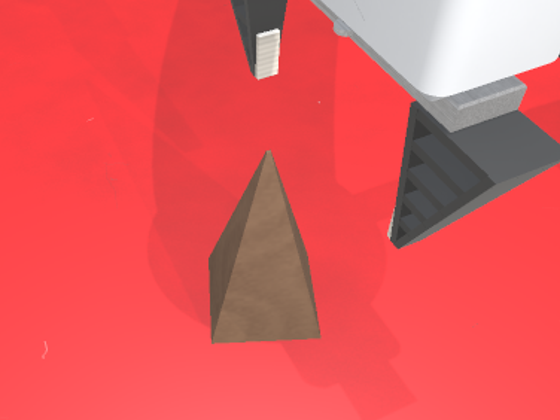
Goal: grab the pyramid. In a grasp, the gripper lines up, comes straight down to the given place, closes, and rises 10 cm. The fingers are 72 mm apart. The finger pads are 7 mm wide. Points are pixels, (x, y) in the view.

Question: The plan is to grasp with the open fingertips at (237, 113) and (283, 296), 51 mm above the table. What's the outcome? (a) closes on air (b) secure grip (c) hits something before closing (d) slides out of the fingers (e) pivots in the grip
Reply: b
